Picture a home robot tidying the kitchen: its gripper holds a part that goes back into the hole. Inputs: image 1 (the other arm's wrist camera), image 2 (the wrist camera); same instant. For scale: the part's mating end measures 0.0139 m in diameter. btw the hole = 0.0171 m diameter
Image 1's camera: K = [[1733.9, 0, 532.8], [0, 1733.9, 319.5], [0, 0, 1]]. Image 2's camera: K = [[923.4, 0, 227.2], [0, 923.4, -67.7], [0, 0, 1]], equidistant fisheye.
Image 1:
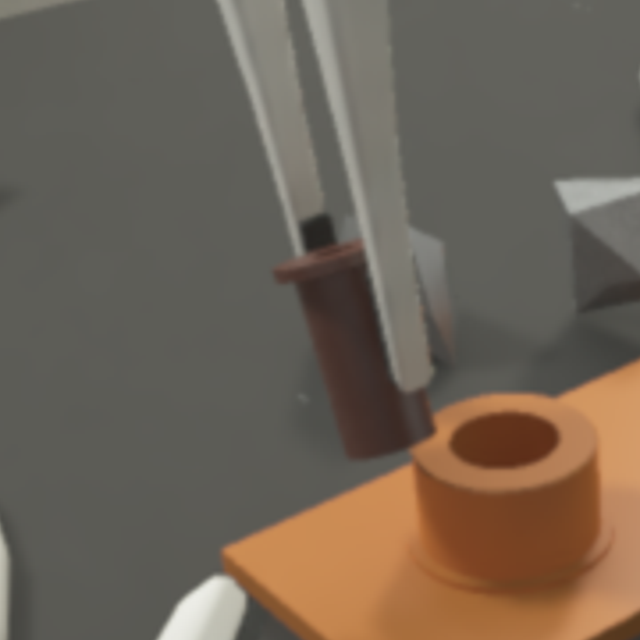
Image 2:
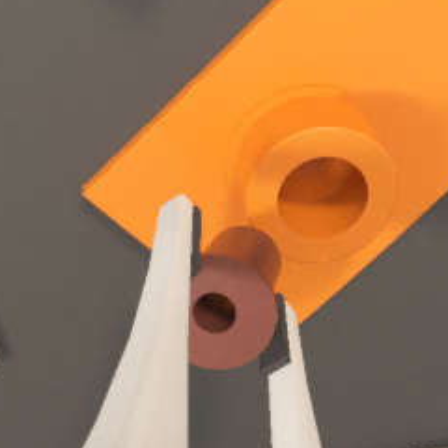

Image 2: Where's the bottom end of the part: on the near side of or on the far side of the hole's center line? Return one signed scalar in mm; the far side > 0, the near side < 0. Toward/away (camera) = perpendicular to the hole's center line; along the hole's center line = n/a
5
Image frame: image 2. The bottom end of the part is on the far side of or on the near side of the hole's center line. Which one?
Far side
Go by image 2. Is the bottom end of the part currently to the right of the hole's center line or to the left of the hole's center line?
Left
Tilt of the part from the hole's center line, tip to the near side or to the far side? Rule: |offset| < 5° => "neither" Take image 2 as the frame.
Far side
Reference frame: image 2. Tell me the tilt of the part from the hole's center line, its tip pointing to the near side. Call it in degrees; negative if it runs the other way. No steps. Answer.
-19
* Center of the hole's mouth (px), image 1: [504, 439]
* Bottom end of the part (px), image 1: [392, 443]
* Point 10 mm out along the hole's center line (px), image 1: [500, 382]
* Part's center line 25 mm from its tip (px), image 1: [343, 281]
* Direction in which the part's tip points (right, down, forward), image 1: [0.27, 0.95, 0.16]
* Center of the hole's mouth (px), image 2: [323, 198]
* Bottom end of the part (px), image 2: [243, 262]
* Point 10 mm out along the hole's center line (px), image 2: [333, 224]
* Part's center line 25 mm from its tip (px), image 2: [219, 304]
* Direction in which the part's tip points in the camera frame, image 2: [0.16, 0.08, 0.98]
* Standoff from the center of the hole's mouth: 5 mm
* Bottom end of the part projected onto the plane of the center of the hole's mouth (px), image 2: [240, 248]
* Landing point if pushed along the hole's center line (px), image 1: [394, 472]
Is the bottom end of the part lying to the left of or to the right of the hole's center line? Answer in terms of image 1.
Left
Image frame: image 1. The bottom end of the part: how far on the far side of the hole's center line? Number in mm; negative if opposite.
-7
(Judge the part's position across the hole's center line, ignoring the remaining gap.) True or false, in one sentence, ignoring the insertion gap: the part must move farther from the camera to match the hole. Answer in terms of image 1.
True, it must move farther from the camera.
